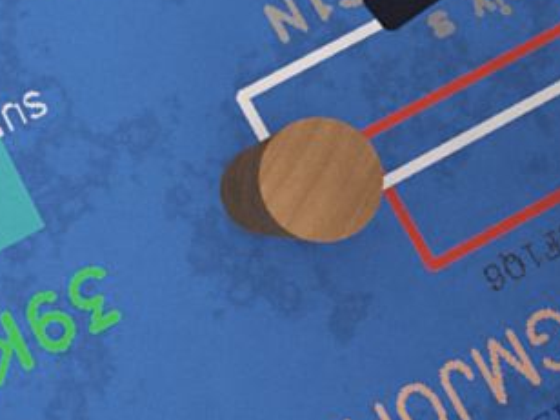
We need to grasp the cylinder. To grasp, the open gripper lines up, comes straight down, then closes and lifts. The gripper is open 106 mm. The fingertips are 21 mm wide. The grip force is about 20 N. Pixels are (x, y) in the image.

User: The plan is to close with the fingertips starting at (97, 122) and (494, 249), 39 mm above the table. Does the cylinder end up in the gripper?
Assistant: Yes.
